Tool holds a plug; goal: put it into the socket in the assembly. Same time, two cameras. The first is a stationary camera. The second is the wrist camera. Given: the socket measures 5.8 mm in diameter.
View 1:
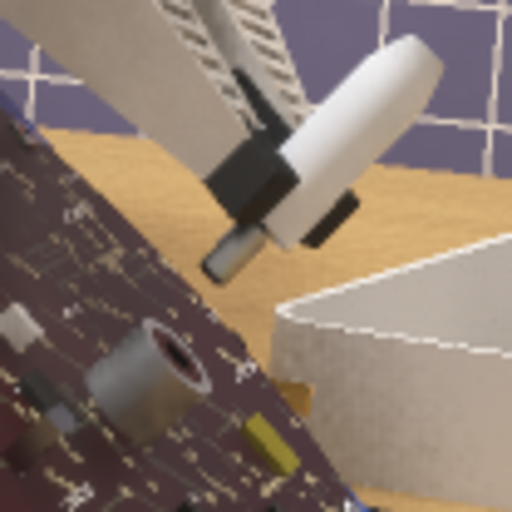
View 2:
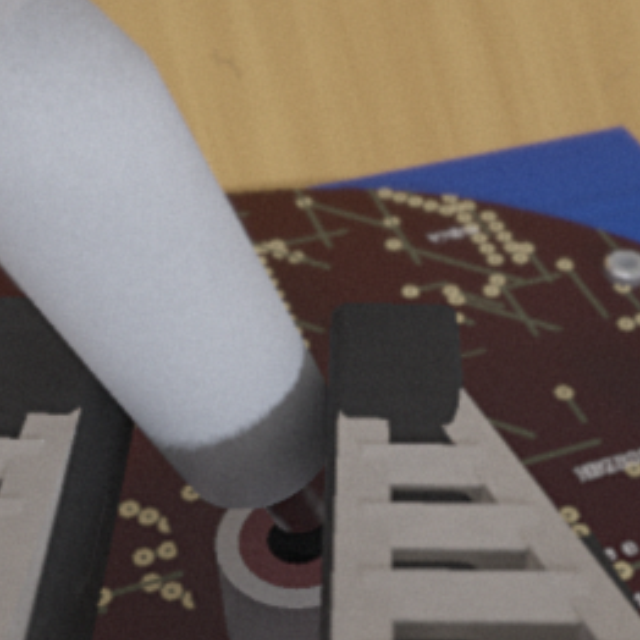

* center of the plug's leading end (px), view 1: [209, 277]
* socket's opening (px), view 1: [177, 356]
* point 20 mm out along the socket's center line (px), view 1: [273, 267]
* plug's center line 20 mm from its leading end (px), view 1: [301, 181]
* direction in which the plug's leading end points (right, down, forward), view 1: [-0.68, 0.69, -0.24]
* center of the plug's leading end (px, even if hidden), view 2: [306, 505]
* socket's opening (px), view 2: [298, 539]
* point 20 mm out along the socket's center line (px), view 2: [291, 379]
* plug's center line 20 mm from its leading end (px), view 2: [208, 362]
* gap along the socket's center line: 11 mm
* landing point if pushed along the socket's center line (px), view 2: [309, 589]
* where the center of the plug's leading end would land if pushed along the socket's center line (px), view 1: [154, 327]
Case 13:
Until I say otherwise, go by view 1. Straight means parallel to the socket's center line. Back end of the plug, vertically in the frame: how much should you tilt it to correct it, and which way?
3°, down
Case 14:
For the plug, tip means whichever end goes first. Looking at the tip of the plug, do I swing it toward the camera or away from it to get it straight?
Away
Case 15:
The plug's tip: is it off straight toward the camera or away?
Toward, by 20°.
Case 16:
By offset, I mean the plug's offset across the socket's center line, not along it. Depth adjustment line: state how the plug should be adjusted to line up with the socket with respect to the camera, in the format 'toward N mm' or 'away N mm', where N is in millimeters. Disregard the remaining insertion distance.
toward 1 mm
